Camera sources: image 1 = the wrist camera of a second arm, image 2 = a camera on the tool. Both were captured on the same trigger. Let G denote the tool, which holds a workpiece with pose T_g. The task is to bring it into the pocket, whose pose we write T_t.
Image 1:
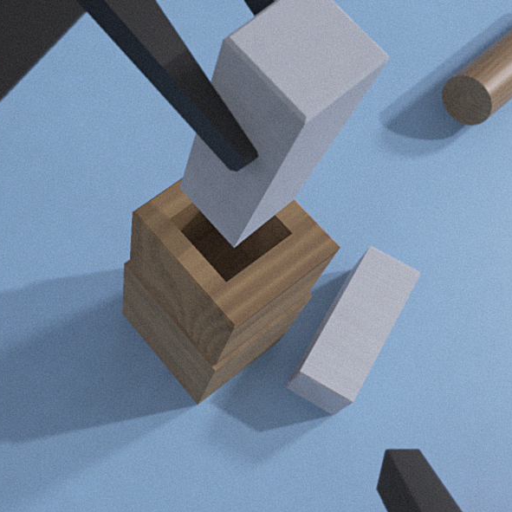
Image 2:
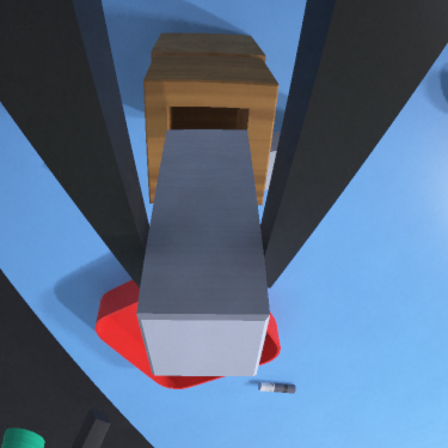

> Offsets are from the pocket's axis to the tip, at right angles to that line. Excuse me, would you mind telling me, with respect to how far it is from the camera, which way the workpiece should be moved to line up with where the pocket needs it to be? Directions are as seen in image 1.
Nearer the camera
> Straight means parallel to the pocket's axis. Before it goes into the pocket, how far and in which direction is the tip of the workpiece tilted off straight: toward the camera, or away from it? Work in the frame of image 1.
4° away from the camera
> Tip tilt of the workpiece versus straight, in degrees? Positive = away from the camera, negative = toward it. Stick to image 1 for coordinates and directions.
+4°
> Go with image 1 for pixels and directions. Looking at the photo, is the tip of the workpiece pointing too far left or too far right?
It's pointing too far left.
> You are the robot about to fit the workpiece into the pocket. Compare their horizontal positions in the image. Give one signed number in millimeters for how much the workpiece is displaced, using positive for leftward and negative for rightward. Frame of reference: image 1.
+1.6 mm
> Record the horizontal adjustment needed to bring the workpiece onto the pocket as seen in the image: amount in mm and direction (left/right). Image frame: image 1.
1.6 mm right
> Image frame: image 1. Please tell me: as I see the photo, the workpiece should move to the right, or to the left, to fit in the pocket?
To the right
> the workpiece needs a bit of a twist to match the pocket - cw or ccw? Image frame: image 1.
cw
